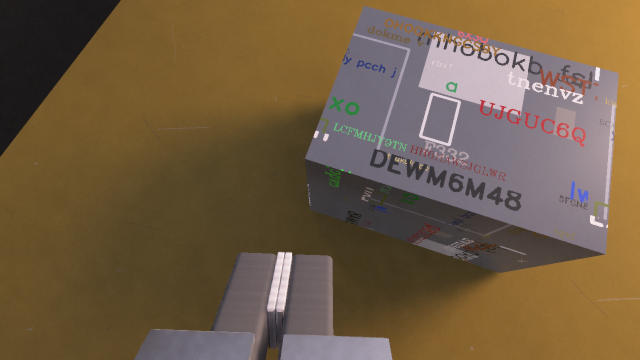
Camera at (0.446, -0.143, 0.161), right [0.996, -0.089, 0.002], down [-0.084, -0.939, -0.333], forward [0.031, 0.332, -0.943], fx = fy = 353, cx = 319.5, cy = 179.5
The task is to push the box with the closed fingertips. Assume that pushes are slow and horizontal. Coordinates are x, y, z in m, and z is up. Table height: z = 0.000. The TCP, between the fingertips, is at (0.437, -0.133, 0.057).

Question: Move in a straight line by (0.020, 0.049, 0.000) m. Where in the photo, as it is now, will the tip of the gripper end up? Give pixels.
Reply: (337, 114)

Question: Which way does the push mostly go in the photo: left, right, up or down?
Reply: up

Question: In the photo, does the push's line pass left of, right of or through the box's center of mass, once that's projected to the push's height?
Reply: Left of it

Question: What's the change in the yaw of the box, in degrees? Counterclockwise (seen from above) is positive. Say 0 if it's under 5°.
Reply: -22
